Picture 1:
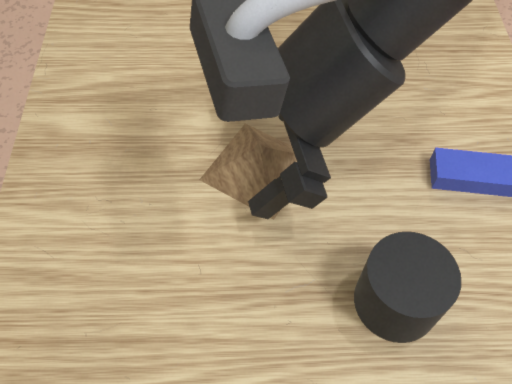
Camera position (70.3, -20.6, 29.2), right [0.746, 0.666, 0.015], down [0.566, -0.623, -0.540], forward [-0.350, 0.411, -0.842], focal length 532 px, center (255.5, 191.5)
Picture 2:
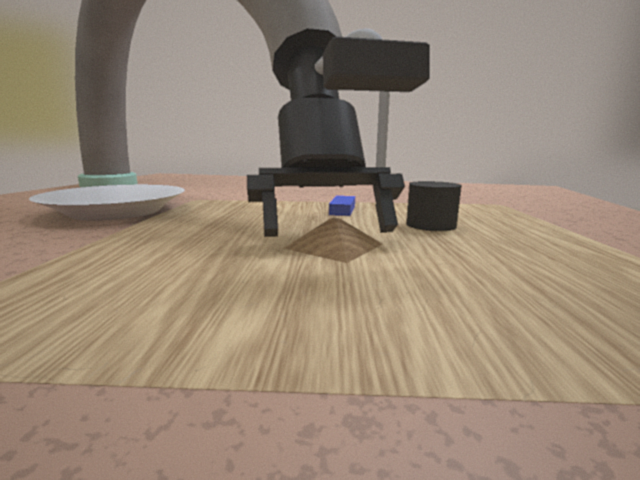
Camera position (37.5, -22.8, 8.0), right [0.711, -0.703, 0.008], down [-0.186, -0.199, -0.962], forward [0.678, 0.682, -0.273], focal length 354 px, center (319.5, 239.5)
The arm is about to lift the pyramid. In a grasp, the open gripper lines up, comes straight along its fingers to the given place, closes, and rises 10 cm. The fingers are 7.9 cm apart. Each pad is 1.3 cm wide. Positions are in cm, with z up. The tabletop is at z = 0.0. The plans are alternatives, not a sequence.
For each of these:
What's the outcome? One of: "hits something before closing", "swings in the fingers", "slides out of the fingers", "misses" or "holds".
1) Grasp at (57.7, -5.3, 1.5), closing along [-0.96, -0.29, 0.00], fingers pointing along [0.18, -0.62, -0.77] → slides out of the fingers
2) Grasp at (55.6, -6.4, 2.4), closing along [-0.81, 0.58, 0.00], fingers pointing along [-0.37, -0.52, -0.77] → misses
